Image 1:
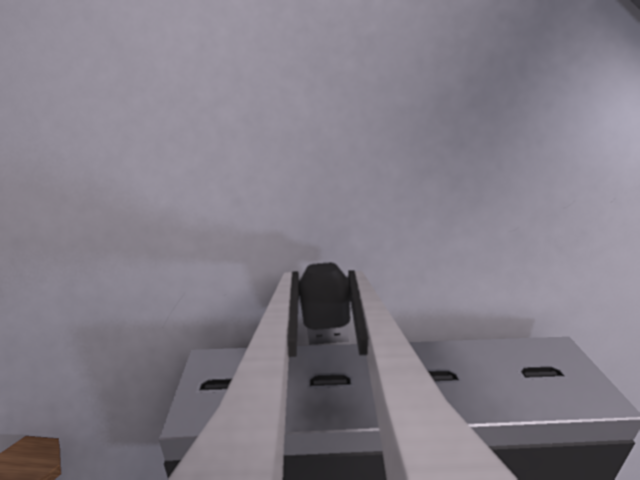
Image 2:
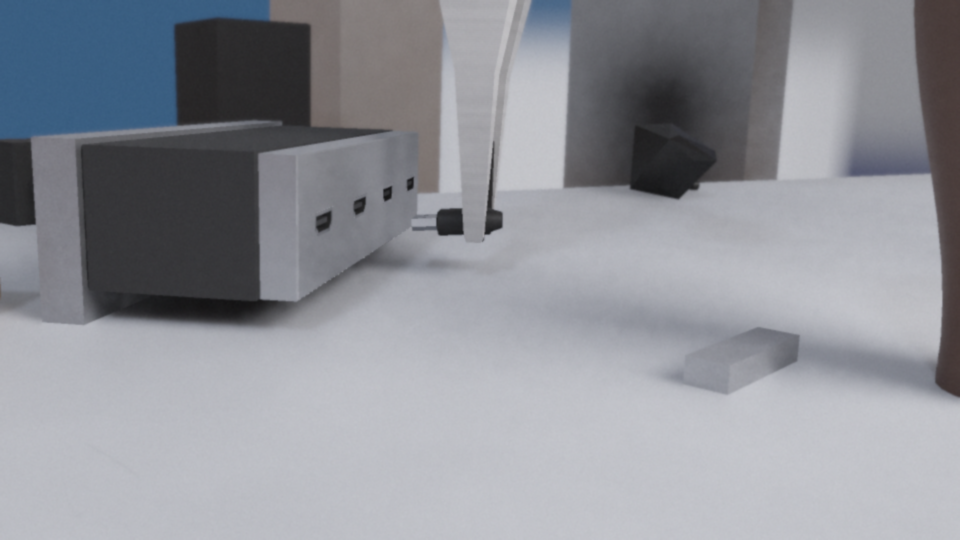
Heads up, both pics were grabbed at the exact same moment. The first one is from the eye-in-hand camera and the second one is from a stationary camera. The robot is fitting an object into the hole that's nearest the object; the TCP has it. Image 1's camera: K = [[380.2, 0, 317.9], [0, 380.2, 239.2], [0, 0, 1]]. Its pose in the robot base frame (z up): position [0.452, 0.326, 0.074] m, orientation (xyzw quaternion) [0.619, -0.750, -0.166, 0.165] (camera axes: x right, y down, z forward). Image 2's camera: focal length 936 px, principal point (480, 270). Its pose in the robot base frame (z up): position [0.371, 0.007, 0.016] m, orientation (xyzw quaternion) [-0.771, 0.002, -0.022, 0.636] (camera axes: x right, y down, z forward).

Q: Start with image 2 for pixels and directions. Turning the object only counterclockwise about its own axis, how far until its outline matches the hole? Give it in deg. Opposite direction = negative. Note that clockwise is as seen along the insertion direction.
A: 1
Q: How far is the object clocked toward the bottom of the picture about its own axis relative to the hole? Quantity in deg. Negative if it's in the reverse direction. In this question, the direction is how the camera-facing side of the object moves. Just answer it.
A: -1
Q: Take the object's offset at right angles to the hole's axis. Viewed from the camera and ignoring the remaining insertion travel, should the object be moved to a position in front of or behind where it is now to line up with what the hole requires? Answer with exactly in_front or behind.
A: in_front
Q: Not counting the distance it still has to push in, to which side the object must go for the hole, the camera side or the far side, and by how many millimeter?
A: To the camera side, 1.1 mm.
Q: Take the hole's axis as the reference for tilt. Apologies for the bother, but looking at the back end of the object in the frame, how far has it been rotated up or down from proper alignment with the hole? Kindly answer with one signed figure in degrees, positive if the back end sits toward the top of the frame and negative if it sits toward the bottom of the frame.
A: +5°
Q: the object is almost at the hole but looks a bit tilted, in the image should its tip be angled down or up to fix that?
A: its tip should be angled up.
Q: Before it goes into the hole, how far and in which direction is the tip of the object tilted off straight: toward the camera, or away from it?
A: 4° toward the camera
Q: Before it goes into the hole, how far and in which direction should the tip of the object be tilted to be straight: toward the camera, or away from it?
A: 4° away from the camera
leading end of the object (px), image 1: (328, 339)
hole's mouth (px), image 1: (330, 380)
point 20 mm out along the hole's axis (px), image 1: (330, 335)
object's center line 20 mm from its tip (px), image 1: (324, 295)
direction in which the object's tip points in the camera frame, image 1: [0.08, 0.85, 0.52]
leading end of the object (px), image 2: (413, 223)
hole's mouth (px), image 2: (387, 193)
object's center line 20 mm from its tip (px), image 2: (470, 221)
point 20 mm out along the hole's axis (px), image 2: (443, 196)
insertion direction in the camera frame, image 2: [-0.99, -0.06, 0.13]
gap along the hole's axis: 9.5 mm
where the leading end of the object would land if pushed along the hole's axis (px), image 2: (387, 221)
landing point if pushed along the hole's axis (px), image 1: (328, 359)
